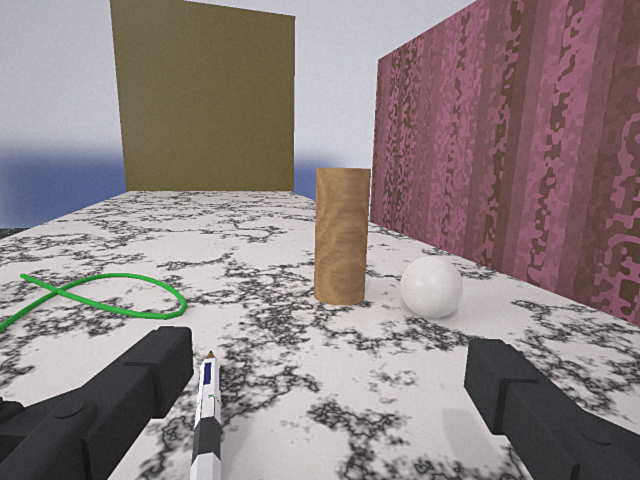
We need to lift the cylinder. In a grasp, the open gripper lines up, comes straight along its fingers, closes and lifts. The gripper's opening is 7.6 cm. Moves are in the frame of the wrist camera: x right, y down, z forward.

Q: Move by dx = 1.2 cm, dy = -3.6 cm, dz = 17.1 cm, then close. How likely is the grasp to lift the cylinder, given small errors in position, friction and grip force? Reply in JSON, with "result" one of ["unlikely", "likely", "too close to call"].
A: {"result": "too close to call"}
